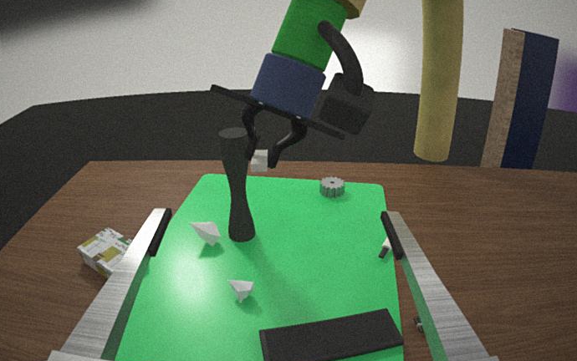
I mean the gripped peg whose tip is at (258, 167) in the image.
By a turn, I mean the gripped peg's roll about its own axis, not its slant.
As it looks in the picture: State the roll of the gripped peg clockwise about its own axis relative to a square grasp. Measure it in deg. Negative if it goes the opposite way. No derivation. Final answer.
-23
